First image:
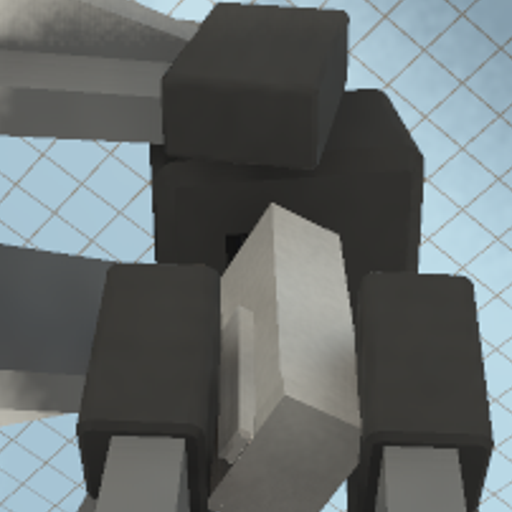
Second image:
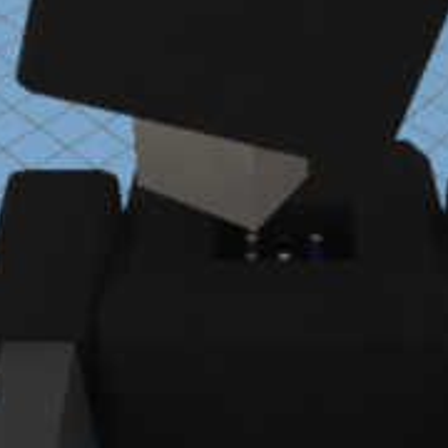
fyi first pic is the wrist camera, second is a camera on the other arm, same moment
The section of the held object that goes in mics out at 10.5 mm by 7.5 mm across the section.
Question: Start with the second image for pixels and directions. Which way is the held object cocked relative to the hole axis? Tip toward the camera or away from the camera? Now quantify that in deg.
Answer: away, 6.8°
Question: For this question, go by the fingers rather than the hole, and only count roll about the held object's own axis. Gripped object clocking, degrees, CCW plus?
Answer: -29.0°
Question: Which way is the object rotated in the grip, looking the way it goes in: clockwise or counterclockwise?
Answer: clockwise
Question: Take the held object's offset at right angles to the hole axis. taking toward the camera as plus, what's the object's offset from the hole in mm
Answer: -1 mm
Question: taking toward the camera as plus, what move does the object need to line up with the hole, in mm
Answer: +1 mm
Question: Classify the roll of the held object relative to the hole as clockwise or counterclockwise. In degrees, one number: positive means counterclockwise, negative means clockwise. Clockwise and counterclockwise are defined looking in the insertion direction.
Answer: -30.4
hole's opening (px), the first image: (265, 278)
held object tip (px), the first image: (277, 258)
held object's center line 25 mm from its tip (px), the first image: (288, 439)
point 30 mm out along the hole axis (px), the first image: (320, 494)
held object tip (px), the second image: (222, 183)
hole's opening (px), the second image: (284, 230)
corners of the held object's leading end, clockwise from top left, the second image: (137, 187), (194, 138), (307, 179), (255, 234)
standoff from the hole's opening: 4 mm
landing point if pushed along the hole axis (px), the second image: (223, 225)
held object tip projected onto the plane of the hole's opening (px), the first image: (272, 238)
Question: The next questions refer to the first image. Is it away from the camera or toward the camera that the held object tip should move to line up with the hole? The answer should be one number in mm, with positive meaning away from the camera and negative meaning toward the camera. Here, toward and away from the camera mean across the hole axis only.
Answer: 4
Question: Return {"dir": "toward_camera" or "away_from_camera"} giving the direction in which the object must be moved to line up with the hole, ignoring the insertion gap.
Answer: {"dir": "away_from_camera"}
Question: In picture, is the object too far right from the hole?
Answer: Yes
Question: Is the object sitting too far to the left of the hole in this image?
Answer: No
